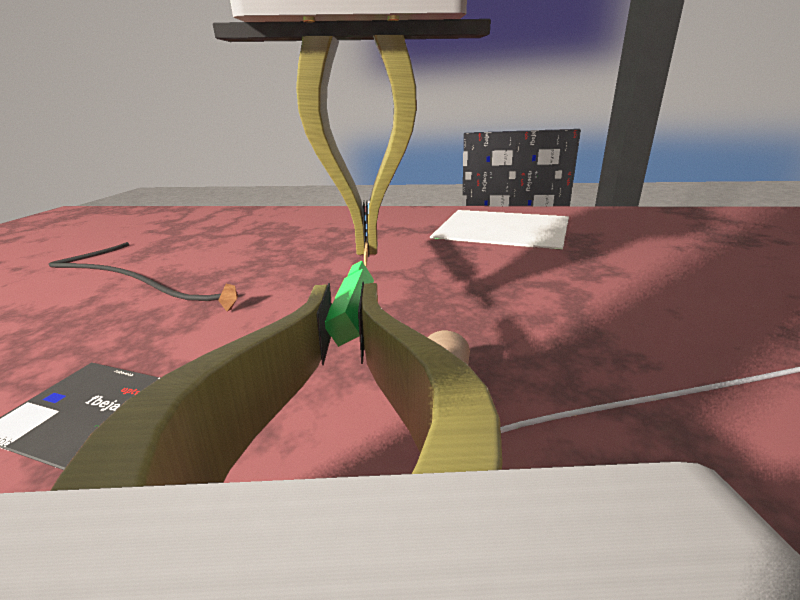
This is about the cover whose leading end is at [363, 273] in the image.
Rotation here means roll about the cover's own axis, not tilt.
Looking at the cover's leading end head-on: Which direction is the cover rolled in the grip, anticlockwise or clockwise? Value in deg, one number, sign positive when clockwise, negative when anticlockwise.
+28.1

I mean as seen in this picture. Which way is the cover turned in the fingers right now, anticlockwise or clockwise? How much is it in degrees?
28.1° anticlockwise

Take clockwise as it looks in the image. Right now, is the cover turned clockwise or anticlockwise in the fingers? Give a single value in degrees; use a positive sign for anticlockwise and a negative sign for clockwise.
+28.1

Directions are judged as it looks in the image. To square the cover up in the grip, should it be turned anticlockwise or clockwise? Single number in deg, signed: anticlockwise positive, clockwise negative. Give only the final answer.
-28.1
